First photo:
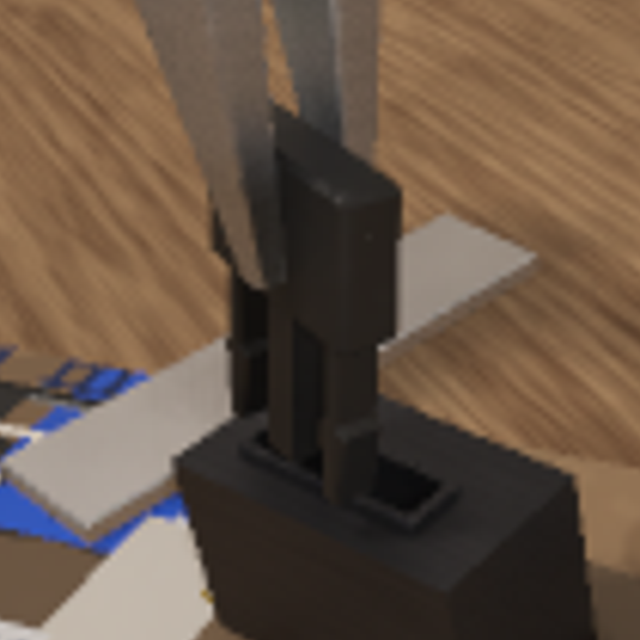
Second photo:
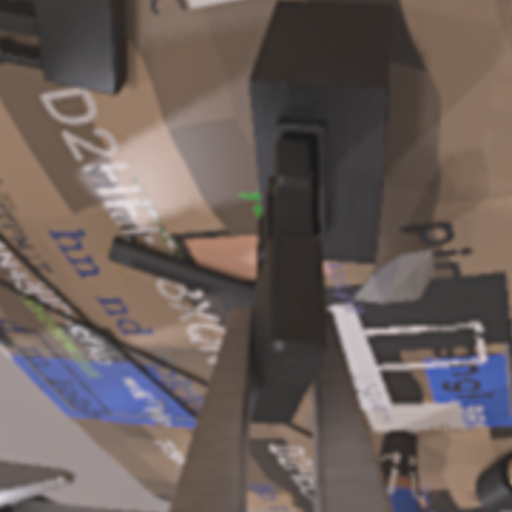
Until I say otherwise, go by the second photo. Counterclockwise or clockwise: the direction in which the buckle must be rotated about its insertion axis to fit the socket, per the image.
counterclockwise

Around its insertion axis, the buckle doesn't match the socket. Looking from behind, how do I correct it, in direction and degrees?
Counter-clockwise by 13°

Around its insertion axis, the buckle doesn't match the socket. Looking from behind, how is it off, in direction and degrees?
Clockwise by 13°

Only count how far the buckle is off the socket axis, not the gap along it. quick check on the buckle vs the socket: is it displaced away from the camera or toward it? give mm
toward the camera, 3 mm

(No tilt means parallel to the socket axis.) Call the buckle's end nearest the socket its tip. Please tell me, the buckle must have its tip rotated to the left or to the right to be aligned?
To the right.

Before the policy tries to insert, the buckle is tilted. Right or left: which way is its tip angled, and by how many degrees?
Left, 10 degrees

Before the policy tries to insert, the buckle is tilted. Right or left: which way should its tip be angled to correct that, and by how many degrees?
Right, 10 degrees

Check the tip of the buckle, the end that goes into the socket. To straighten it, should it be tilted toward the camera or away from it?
Away from it

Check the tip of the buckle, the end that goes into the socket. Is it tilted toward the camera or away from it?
Toward the camera

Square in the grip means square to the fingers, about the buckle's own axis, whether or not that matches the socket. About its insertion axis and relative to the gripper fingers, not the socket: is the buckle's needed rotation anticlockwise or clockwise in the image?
anticlockwise

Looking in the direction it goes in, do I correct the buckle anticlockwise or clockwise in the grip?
anticlockwise

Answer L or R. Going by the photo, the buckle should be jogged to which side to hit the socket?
R
